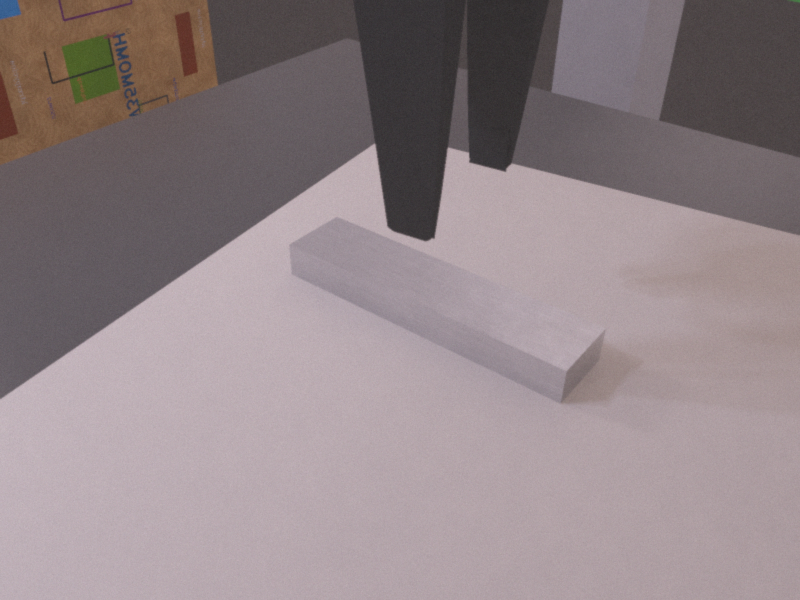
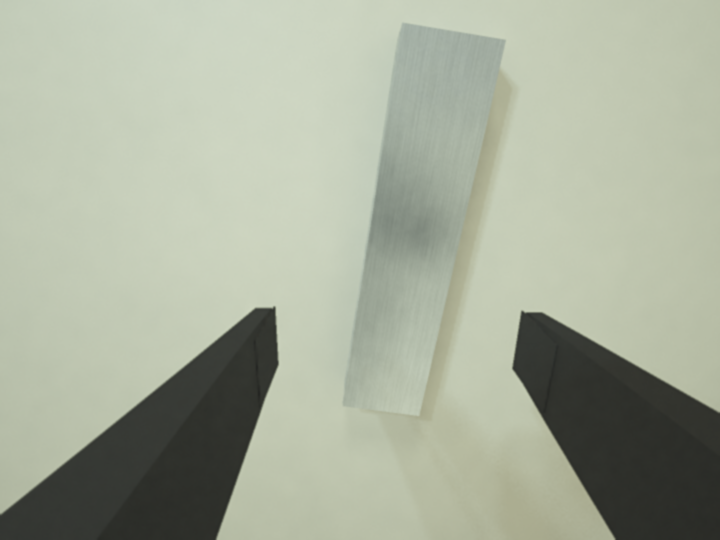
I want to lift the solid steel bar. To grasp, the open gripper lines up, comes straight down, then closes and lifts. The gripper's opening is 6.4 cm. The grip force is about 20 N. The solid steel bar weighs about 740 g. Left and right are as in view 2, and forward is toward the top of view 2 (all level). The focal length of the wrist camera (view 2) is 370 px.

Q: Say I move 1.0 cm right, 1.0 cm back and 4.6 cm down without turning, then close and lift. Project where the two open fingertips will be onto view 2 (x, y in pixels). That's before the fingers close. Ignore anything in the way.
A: (330, 304) and (491, 306)

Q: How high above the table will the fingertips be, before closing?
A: 2.3 cm

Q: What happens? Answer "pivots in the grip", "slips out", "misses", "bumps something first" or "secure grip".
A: misses
